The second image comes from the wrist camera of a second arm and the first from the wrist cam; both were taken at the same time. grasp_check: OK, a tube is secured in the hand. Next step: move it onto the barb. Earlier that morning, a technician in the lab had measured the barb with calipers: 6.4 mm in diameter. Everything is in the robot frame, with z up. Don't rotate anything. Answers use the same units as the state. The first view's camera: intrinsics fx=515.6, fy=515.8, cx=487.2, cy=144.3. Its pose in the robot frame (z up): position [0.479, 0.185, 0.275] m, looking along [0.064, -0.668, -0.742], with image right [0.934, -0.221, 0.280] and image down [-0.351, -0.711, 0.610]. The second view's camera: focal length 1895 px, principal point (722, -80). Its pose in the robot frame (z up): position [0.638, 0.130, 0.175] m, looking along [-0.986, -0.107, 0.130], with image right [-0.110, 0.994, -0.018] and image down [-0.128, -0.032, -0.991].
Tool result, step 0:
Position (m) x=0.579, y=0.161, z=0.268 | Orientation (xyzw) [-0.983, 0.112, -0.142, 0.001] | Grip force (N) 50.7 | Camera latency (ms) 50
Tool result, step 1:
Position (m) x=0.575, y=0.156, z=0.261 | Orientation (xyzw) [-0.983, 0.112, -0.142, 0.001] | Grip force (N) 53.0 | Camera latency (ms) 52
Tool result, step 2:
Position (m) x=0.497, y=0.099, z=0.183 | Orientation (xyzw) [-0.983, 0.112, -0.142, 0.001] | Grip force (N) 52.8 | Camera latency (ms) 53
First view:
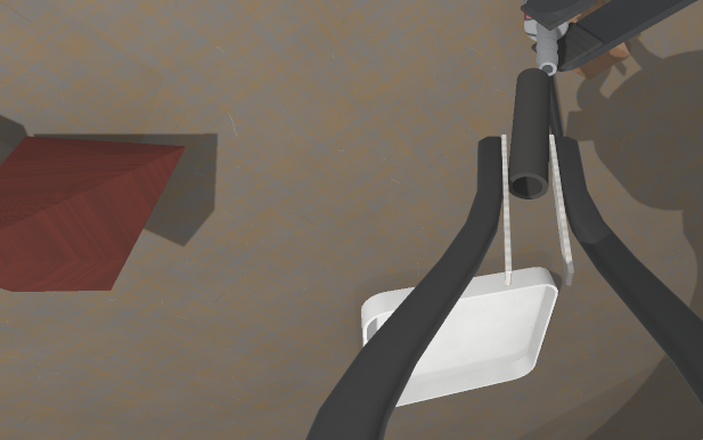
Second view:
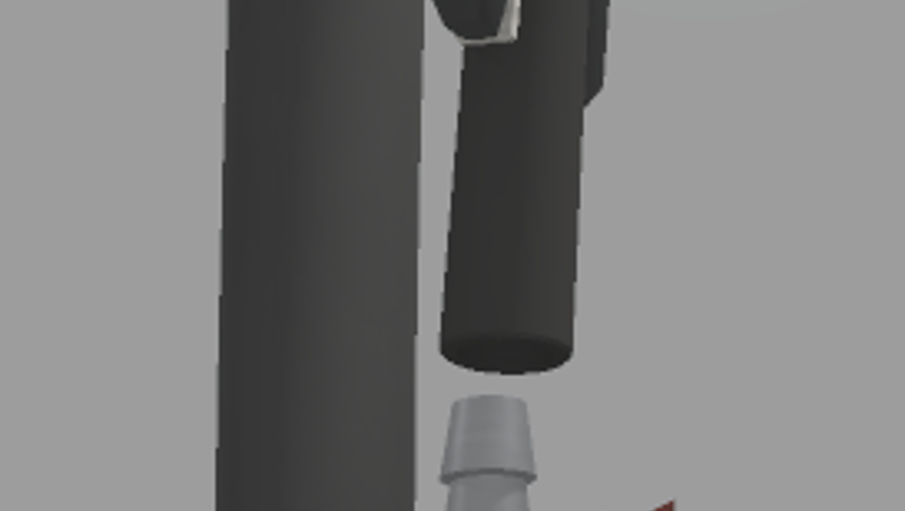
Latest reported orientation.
[-0.983, 0.112, -0.142, 0.001]
